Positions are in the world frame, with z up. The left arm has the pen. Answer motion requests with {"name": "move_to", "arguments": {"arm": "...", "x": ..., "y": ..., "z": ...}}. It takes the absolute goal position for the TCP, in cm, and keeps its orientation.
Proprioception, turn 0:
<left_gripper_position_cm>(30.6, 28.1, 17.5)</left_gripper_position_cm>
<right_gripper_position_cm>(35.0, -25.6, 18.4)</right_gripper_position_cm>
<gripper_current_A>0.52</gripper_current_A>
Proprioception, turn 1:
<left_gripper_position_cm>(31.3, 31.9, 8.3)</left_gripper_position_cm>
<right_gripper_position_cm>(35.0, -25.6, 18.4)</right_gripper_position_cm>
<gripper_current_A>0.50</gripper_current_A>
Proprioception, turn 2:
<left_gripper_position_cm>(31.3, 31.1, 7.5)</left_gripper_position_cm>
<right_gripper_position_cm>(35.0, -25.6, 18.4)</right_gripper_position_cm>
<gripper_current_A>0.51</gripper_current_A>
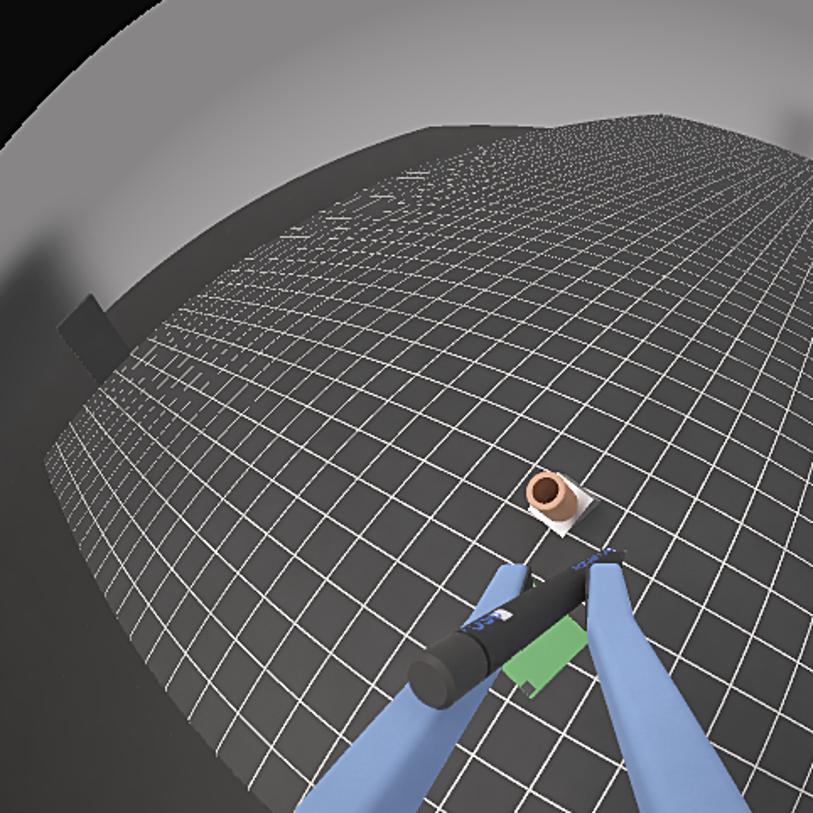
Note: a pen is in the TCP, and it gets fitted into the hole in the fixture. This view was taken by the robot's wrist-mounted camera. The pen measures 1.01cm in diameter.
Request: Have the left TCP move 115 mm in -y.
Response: {"name": "move_to", "arguments": {"arm": "left", "x": 31.3, "y": 19.6, "z": 7.5}}
